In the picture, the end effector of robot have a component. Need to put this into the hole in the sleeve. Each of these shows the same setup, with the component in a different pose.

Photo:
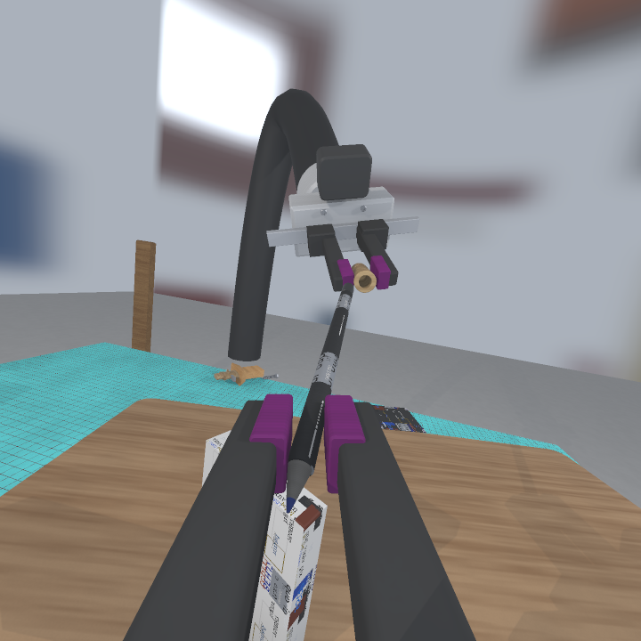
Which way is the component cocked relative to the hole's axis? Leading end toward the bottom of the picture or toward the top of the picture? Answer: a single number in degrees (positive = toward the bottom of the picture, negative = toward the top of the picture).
-11.1
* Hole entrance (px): x=365, y=281

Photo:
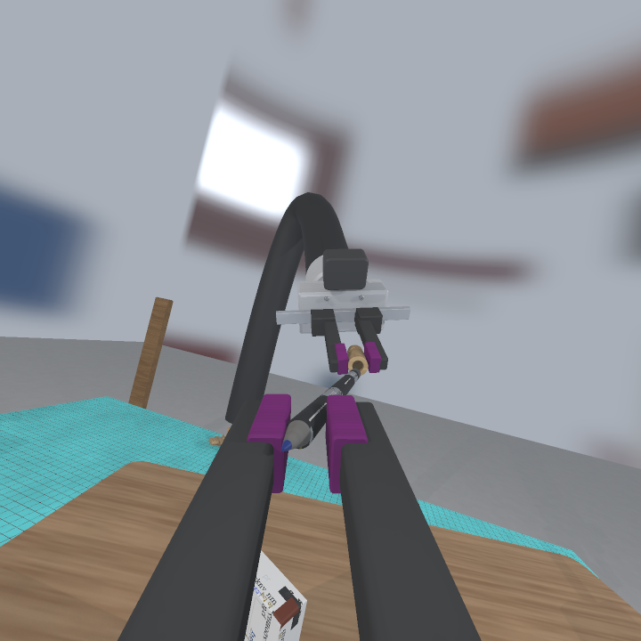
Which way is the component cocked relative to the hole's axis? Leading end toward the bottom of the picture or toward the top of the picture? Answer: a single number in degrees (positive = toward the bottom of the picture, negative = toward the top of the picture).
8.0
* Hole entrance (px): x=358, y=366

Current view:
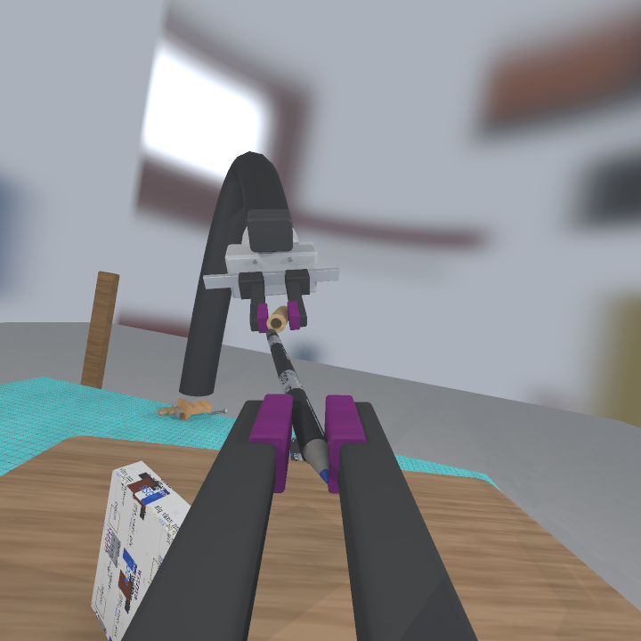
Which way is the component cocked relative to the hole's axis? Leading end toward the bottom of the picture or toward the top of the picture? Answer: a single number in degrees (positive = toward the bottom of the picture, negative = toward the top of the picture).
-1.0
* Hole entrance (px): x=276, y=323

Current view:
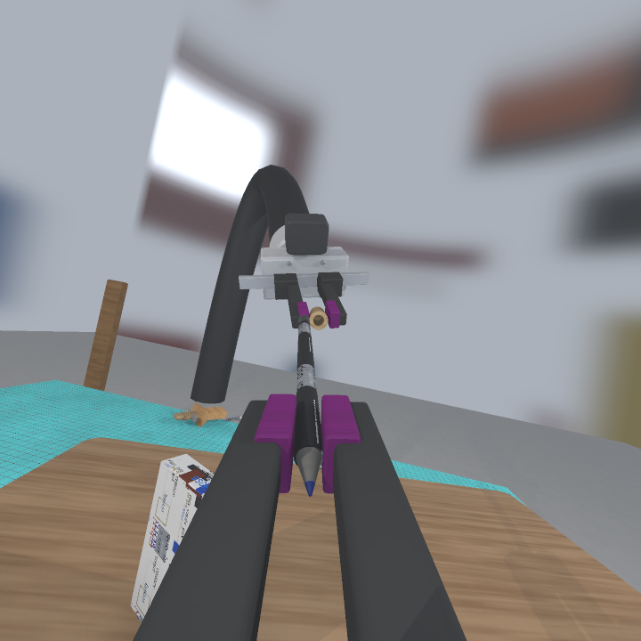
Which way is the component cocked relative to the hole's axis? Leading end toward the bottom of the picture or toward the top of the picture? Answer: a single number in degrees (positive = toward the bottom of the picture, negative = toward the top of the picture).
-9.1
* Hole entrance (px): x=318, y=320

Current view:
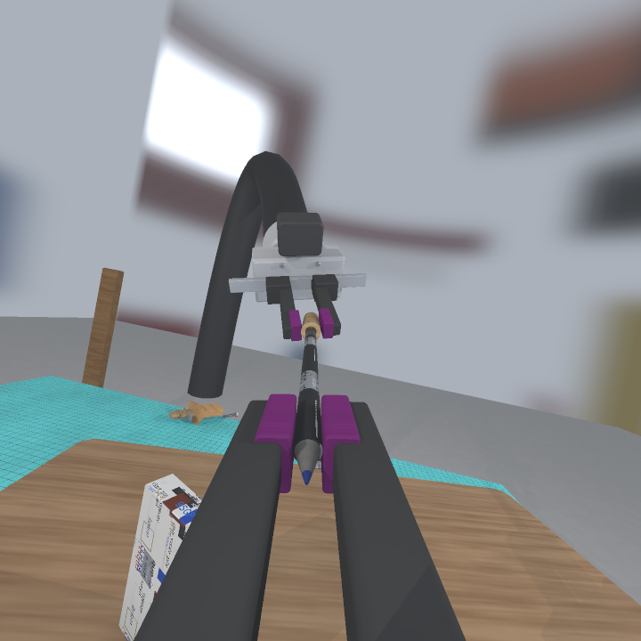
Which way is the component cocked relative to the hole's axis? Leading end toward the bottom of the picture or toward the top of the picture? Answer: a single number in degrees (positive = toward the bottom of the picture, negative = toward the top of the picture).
0.0
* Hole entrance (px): x=310, y=332

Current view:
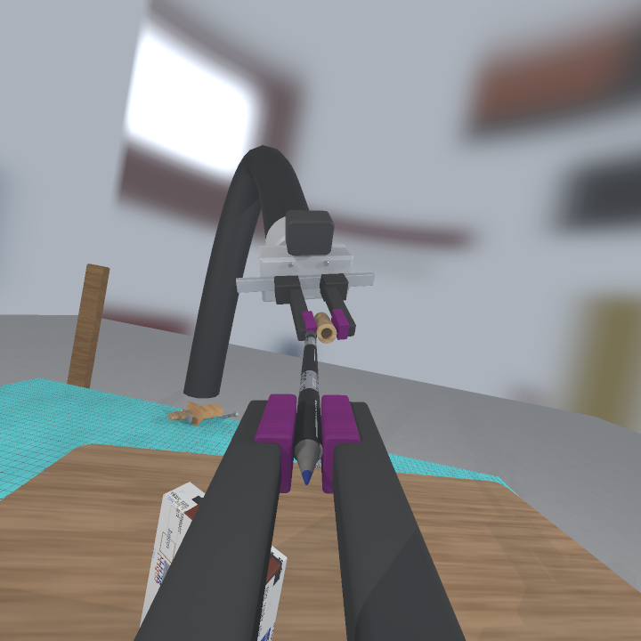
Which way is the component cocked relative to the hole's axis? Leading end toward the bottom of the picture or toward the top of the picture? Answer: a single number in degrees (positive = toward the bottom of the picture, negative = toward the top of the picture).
0.9
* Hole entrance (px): x=326, y=333

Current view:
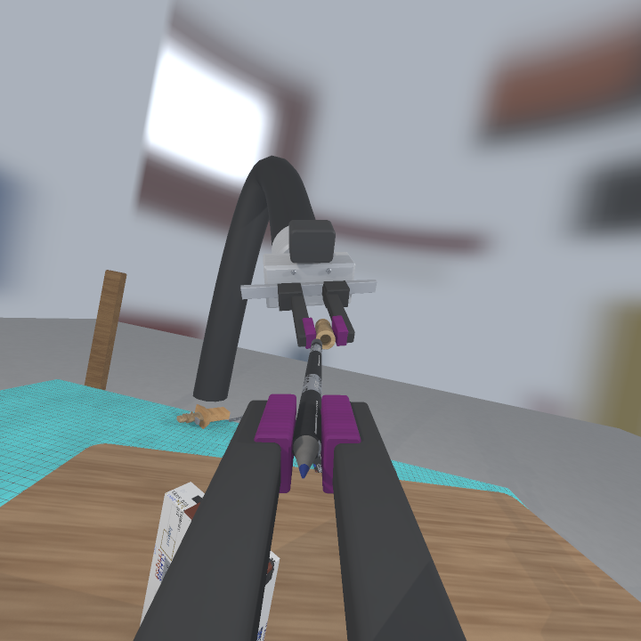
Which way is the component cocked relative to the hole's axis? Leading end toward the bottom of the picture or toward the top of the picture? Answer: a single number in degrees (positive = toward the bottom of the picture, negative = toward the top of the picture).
3.0
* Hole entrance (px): x=325, y=340

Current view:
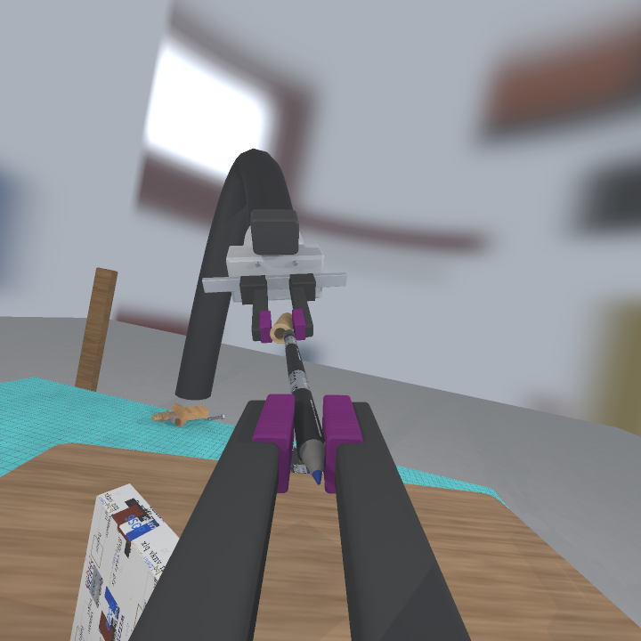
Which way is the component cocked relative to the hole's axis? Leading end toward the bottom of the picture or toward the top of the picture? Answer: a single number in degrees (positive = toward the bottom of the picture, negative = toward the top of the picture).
-0.5
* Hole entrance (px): x=280, y=333
